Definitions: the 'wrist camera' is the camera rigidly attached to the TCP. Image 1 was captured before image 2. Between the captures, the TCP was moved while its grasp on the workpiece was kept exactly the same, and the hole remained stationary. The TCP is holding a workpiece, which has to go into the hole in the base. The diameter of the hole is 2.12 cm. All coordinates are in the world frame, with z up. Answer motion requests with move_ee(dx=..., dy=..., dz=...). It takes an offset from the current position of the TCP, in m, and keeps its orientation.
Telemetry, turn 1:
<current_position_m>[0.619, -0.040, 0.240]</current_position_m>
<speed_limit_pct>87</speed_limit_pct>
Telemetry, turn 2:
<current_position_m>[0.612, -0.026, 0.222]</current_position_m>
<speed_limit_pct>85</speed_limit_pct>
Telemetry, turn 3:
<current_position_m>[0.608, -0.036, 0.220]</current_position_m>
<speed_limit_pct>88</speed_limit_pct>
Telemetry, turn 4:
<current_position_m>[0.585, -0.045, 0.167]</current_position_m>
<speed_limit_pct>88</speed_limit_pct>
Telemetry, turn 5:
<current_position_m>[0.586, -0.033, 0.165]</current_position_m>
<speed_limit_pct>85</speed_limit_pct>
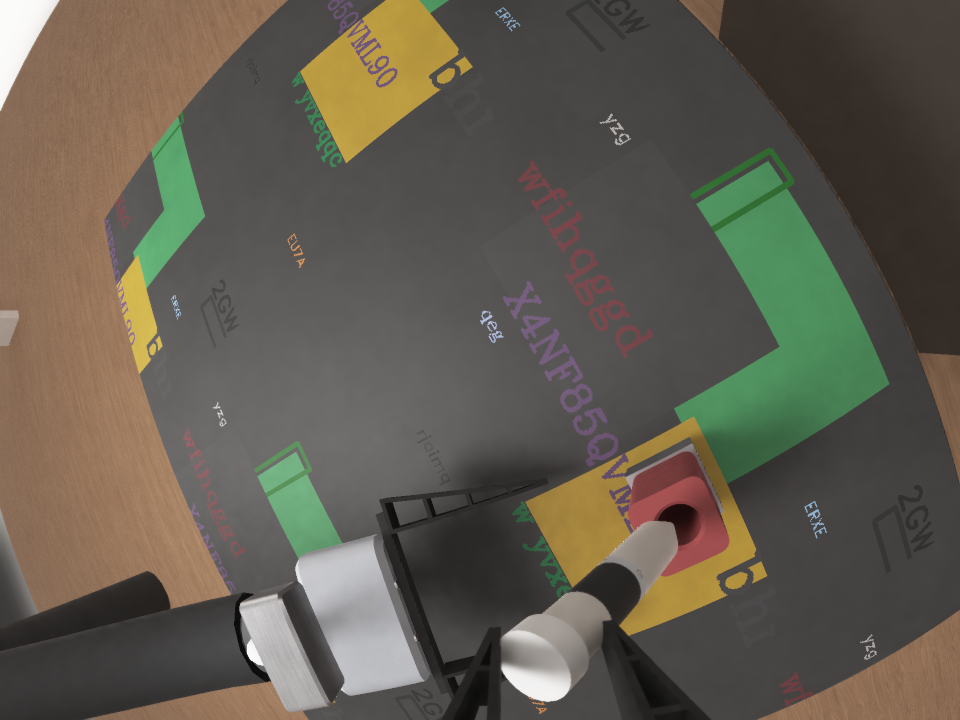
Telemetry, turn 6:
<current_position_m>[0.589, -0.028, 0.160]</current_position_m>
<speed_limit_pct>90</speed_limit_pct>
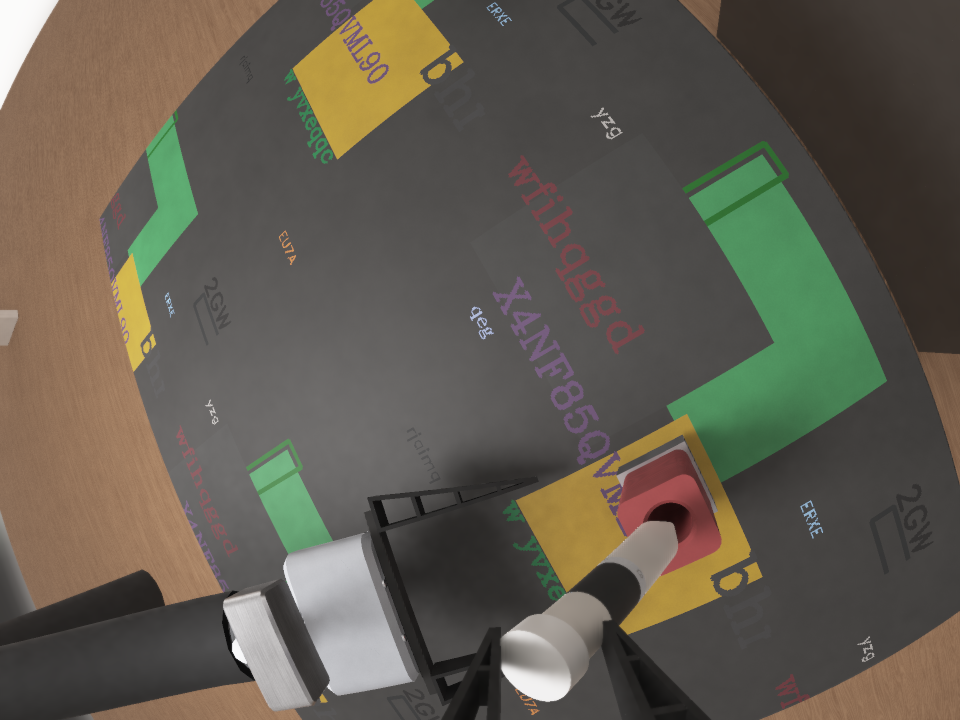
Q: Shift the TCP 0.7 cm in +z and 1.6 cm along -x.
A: move_ee(dx=-0.016, dy=0.000, dz=0.007)
